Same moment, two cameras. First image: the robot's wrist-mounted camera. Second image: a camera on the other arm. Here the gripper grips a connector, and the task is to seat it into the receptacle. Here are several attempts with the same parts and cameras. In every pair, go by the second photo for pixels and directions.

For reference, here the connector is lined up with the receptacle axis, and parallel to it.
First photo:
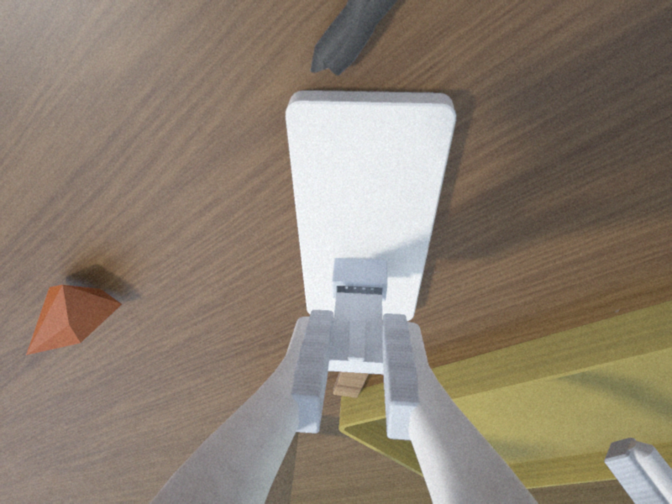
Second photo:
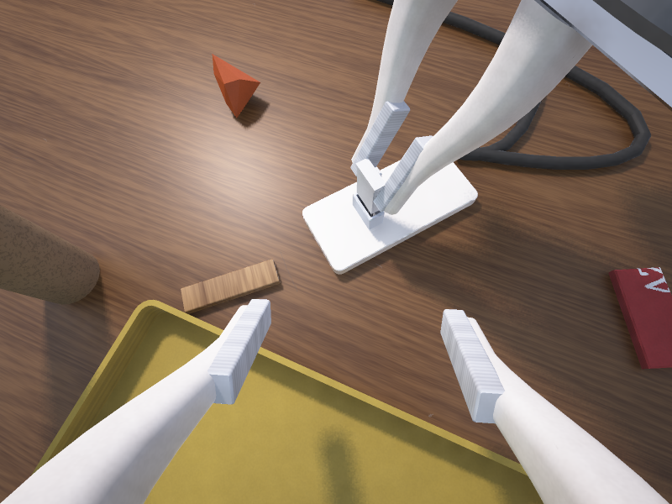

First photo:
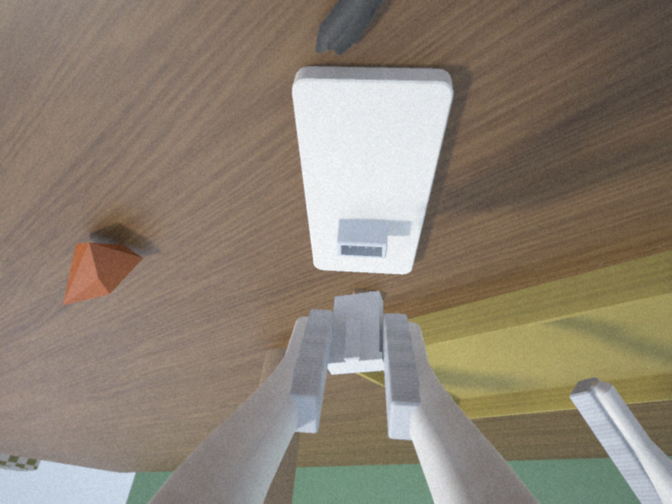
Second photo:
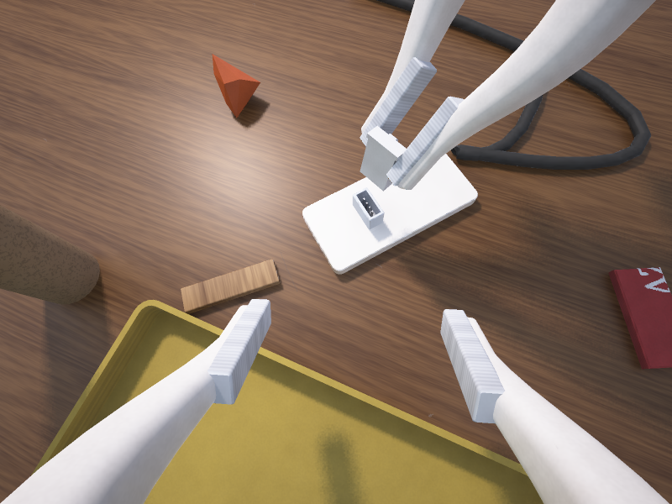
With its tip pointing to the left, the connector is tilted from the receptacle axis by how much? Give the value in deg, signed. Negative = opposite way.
+7.3

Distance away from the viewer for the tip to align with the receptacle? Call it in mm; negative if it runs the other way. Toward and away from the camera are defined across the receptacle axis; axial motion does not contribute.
-1.5

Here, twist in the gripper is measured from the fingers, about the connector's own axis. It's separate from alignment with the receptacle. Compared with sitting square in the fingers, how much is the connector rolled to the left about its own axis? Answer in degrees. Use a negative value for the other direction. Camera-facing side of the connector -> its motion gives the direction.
-16.5

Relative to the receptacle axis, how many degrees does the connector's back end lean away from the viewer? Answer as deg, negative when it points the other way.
+4.8

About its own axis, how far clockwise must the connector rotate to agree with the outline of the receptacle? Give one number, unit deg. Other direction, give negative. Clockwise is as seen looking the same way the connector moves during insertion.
+16.5

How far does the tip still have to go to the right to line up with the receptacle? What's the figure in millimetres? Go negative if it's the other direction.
-1.9

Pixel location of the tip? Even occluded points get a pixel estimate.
(375,178)

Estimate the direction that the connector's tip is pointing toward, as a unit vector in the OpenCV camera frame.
[-0.10, 0.42, 0.90]

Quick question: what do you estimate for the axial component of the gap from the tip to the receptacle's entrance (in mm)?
18.5

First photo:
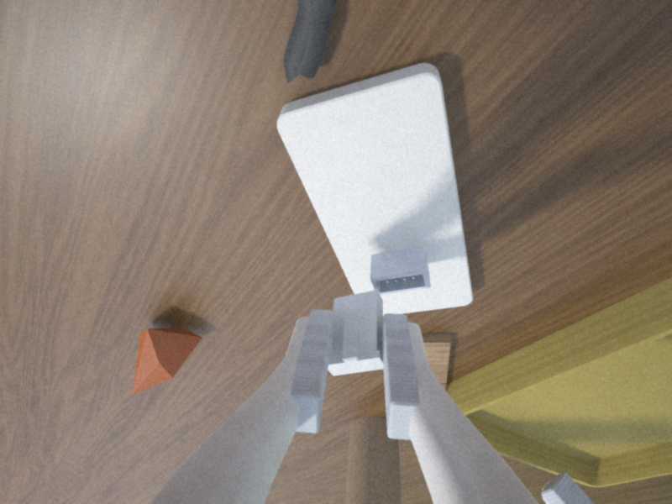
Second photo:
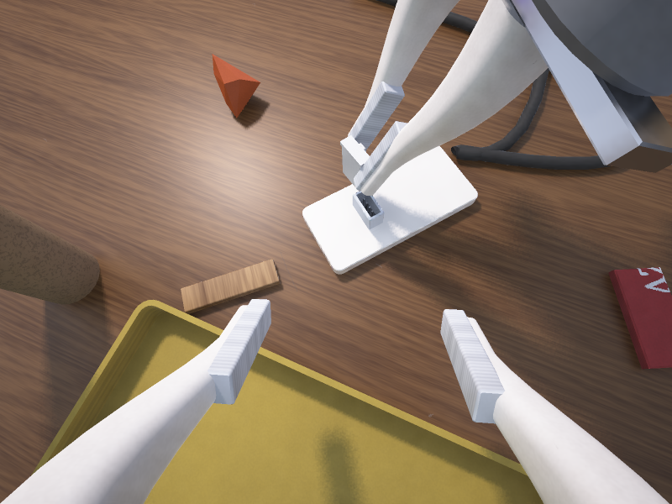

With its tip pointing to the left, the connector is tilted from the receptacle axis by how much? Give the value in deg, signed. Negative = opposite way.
0.0

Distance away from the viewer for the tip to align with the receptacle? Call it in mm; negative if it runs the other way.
-10.4

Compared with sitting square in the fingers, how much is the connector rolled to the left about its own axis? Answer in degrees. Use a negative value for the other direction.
-22.9

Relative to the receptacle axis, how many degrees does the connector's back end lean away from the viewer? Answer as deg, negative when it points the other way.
0.0

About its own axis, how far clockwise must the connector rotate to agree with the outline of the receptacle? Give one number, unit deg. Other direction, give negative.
+5.4

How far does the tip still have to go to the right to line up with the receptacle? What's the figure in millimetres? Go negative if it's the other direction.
+6.5

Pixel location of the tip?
(355,179)

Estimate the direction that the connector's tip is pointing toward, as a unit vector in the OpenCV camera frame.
[0.04, 0.36, 0.93]

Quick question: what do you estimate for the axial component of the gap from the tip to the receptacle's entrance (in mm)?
3.1

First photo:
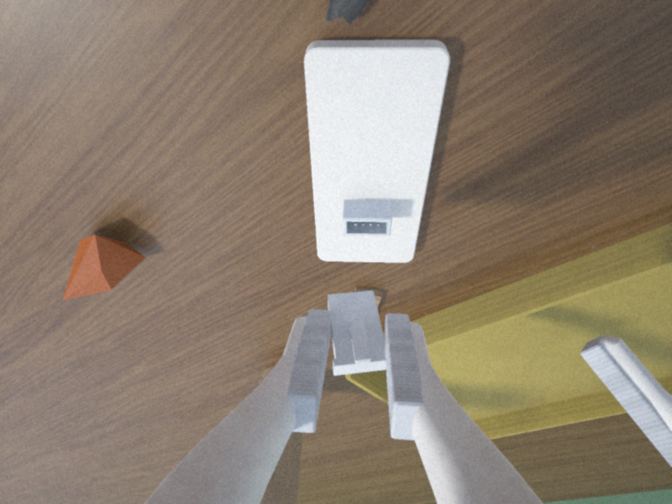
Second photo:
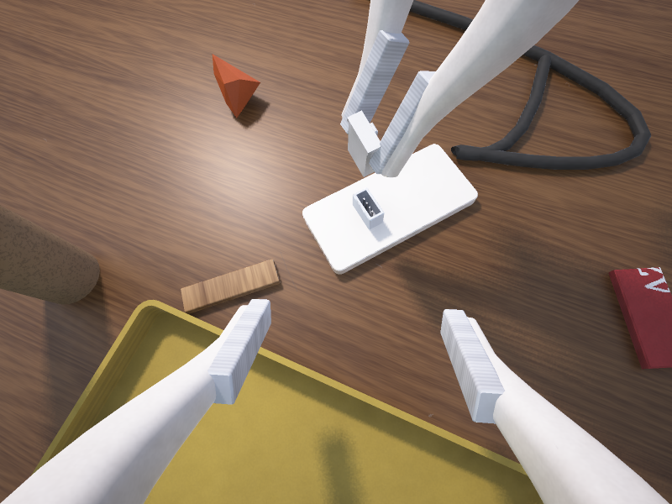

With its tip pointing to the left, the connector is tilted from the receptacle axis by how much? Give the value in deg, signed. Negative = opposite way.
+2.4

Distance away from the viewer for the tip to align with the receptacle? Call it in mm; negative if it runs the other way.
-3.3

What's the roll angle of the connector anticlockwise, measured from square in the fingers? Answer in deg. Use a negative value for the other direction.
-1.8

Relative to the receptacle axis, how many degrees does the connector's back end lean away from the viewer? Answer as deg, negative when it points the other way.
-9.7

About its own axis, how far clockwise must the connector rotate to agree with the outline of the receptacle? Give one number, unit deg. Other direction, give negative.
-1.4

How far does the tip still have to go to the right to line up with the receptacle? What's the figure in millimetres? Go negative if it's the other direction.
+4.2

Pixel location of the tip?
(361,160)

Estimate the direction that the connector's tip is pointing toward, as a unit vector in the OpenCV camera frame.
[0.01, 0.20, 0.98]

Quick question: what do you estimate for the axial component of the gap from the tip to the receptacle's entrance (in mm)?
27.2

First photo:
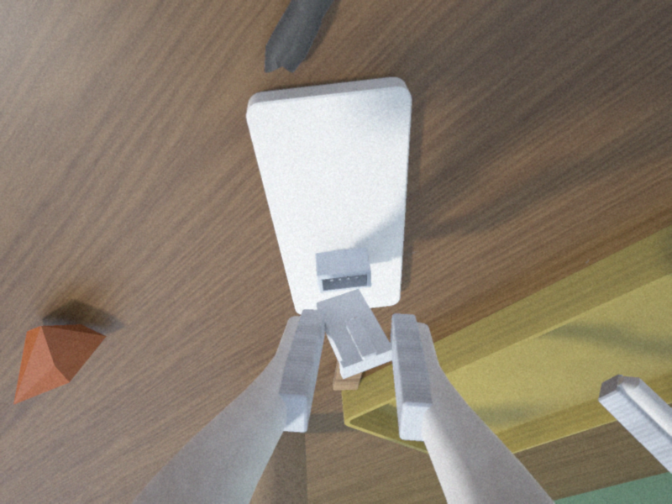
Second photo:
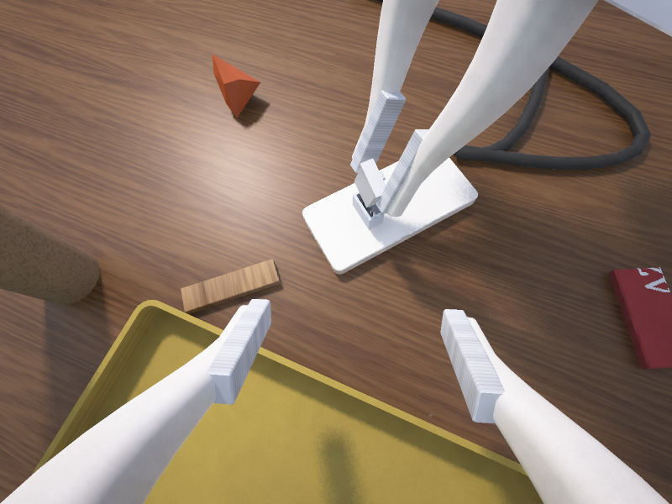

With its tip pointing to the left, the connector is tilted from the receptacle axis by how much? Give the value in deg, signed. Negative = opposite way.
+8.7

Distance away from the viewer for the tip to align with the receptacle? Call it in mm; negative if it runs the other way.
-2.0

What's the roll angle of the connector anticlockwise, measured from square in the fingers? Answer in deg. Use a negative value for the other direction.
+0.2

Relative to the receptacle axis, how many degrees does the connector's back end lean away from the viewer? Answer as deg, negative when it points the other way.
-14.8

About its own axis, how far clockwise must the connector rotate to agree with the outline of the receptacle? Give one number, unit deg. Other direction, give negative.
-3.5

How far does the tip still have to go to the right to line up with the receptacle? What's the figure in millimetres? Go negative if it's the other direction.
+1.8

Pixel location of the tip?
(365,192)

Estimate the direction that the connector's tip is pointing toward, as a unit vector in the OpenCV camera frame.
[-0.09, 0.10, 0.99]

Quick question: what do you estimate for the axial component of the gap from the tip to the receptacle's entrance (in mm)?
5.9

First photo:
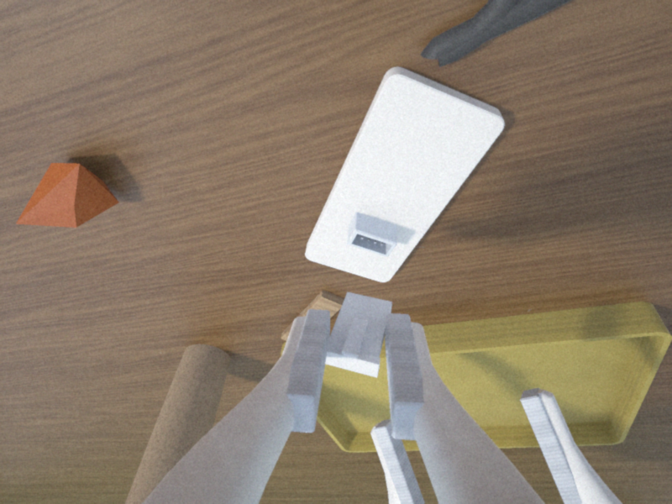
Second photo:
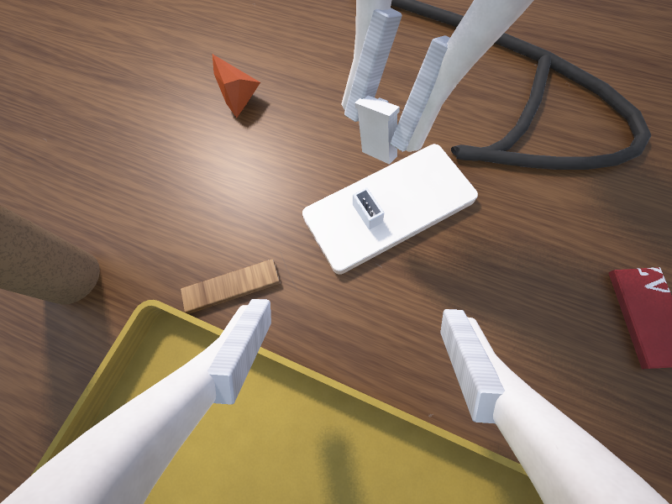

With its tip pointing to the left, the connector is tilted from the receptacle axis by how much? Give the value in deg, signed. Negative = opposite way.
-7.6

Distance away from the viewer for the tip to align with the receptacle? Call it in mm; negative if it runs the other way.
-5.1

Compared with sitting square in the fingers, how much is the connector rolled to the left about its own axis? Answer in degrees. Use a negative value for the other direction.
+0.6

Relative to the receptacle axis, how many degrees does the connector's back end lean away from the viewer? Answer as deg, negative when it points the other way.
+11.5

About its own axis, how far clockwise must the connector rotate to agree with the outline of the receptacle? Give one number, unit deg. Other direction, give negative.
+21.2

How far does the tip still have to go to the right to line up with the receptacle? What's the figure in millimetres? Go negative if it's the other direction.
-2.5

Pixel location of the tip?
(379,154)

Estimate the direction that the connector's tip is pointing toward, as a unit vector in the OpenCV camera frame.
[0.15, 0.55, 0.82]

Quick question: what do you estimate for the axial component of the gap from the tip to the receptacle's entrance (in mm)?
29.3
